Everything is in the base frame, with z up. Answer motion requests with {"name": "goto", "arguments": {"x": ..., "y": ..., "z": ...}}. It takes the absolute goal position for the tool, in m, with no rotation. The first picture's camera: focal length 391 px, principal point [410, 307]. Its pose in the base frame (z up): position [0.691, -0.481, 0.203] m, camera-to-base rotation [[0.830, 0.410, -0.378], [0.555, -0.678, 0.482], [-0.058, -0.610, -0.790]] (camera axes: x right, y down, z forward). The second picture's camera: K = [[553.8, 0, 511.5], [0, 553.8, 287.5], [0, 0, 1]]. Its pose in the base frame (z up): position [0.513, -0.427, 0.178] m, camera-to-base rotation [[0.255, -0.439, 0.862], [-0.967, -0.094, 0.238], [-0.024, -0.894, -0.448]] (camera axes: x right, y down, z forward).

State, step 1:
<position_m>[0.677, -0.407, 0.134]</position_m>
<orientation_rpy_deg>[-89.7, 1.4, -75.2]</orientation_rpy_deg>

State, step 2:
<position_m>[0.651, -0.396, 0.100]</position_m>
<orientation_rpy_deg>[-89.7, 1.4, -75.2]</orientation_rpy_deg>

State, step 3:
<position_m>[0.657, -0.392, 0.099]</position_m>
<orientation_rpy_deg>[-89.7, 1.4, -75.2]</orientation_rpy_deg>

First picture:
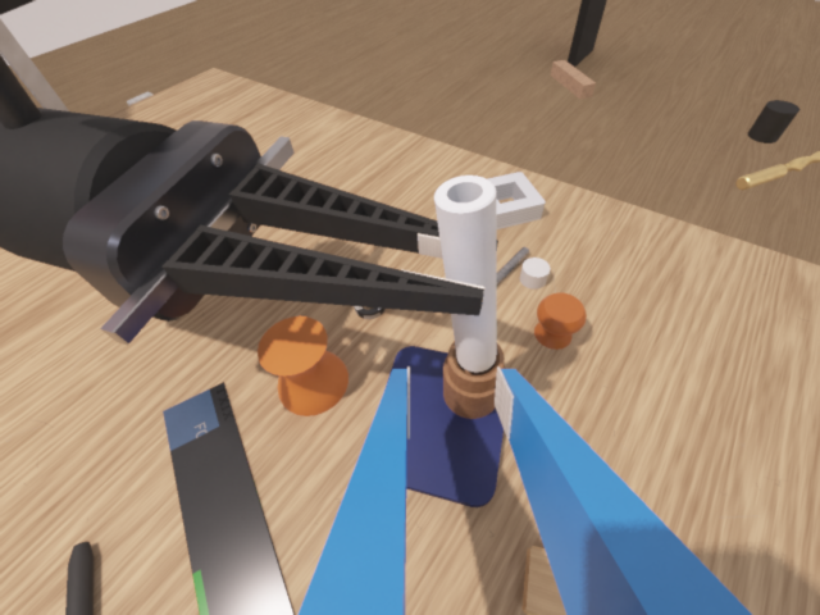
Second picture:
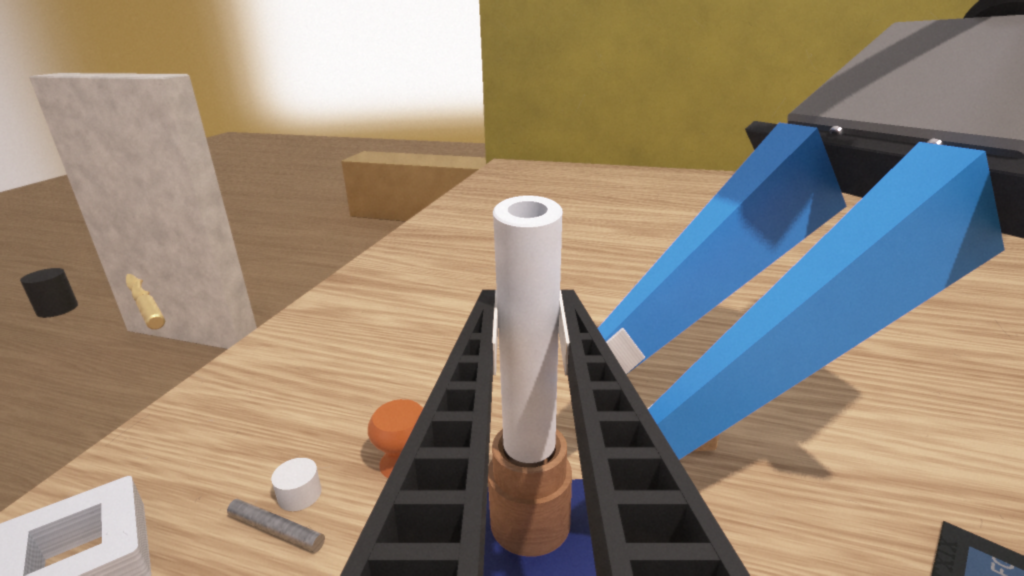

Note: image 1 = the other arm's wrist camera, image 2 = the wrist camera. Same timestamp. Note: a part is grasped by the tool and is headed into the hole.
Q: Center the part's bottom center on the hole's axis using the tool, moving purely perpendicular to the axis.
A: {"name": "goto", "arguments": {"x": 0.657, "y": -0.392, "z": 0.099}}
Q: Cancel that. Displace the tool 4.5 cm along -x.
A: {"name": "goto", "arguments": {"x": 0.612, "y": -0.392, "z": 0.099}}
